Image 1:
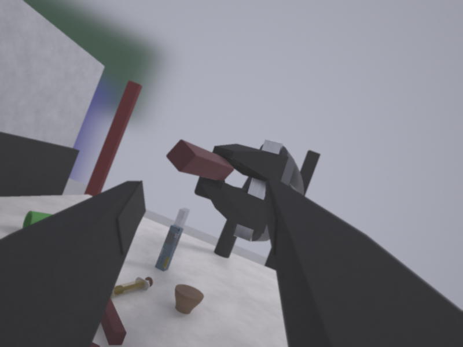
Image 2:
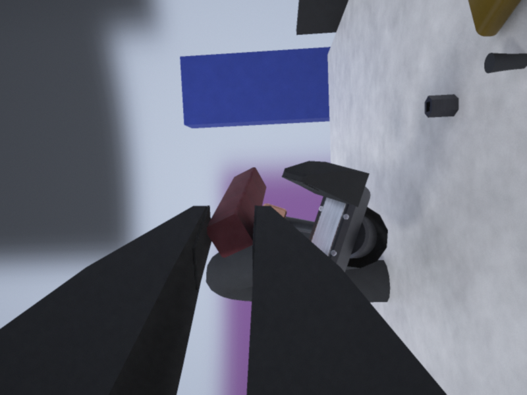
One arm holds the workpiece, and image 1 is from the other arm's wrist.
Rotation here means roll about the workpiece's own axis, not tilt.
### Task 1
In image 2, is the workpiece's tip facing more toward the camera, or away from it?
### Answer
away
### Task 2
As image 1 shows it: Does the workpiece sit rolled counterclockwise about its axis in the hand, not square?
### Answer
no
